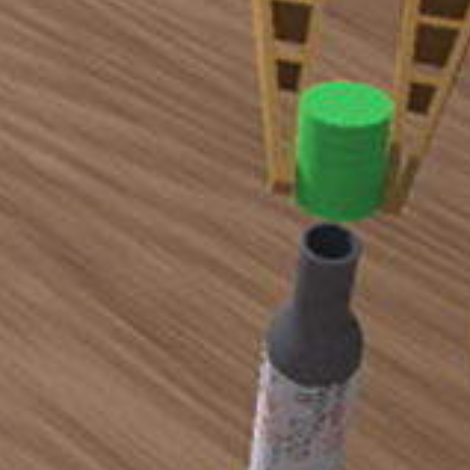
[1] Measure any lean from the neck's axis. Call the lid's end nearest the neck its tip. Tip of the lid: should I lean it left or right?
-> Left.
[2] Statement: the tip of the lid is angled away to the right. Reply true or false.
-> true
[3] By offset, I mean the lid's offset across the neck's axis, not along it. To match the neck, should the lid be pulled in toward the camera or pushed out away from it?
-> Pushed out
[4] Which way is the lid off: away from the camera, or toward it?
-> toward
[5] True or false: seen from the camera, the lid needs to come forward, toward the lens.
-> False
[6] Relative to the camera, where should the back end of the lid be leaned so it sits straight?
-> Toward the camera
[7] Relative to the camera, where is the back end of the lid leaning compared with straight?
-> Away from the camera
